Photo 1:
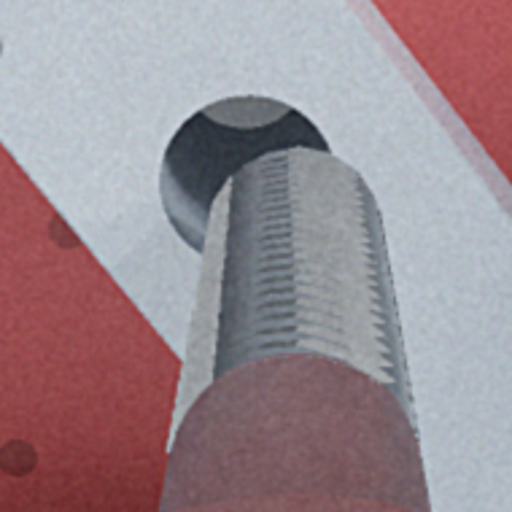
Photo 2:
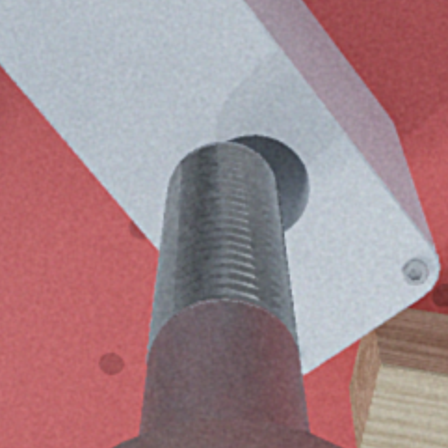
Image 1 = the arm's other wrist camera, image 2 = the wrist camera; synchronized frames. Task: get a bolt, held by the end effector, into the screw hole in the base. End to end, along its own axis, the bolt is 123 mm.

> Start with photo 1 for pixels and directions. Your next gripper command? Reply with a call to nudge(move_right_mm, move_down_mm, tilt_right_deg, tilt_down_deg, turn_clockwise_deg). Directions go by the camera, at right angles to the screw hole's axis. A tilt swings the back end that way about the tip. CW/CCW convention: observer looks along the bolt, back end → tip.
nudge(-5.3, -3.1, 2, -1, 0)
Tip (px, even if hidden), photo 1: (296, 231)
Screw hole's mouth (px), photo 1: (248, 182)
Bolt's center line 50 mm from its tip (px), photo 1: (295, 401)
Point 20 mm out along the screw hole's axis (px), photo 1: (249, 228)
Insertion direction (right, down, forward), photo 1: [-0.05, -0.18, 0.98]
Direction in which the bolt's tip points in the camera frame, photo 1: [-0.02, -0.19, 0.98]
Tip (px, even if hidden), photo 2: (223, 192)
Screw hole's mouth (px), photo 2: (253, 188)
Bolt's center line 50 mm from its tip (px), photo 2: (223, 317)
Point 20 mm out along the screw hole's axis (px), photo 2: (252, 230)
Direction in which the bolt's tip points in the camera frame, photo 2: [-0.03, -0.35, 0.94]
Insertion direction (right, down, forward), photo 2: [0.00, -0.36, 0.93]
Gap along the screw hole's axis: 10 mm
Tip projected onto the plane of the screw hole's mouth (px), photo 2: (224, 173)
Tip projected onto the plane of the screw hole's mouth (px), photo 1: (293, 206)
